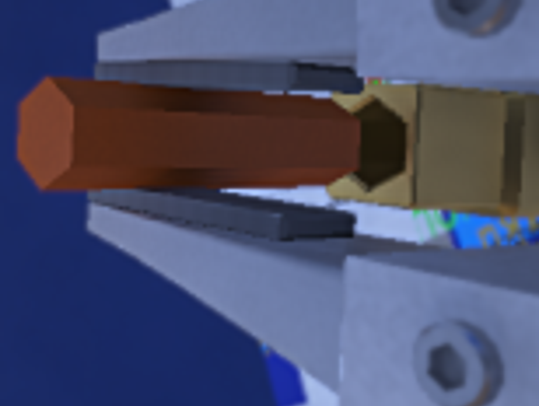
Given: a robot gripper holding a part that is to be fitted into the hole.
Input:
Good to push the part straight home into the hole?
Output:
Yes. It's lined up and straight, so push it straight in.

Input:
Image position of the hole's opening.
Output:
x=369, y=143

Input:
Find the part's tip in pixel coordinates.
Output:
x=327, y=142

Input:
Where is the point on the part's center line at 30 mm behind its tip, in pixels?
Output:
x=117, y=135

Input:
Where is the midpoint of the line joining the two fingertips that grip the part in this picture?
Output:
x=124, y=132

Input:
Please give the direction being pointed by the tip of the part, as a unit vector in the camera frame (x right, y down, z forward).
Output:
[0.83, 0.05, 0.55]

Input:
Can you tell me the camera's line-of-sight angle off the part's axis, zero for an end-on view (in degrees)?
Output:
40°

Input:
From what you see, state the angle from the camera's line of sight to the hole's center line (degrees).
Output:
38°

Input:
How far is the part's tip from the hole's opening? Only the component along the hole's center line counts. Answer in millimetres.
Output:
7.5 mm

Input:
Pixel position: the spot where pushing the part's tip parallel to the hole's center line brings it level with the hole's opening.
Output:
x=369, y=143
